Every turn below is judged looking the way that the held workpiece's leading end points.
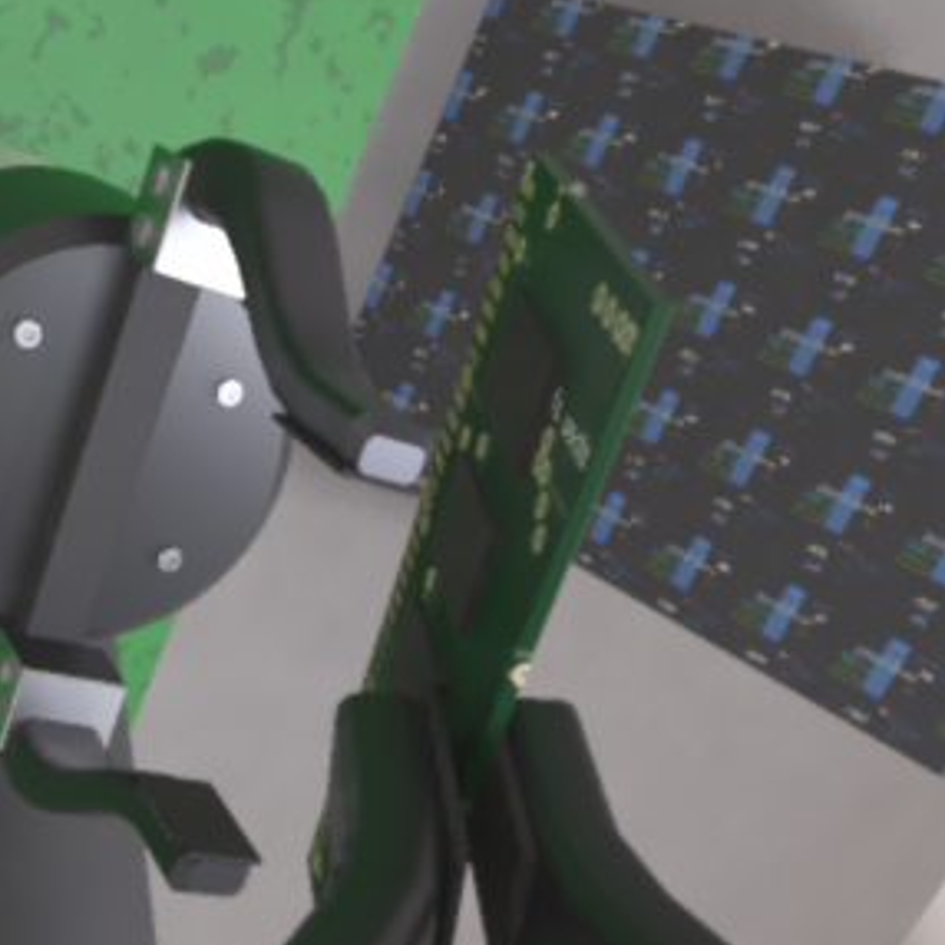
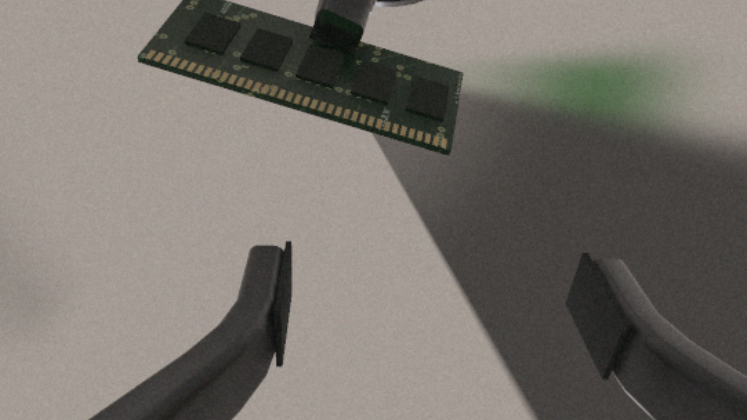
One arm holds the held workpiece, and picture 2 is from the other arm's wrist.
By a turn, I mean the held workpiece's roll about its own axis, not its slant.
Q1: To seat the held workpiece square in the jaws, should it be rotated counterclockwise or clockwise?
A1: counterclockwise
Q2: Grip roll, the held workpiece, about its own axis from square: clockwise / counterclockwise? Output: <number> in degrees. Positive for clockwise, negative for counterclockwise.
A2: 9
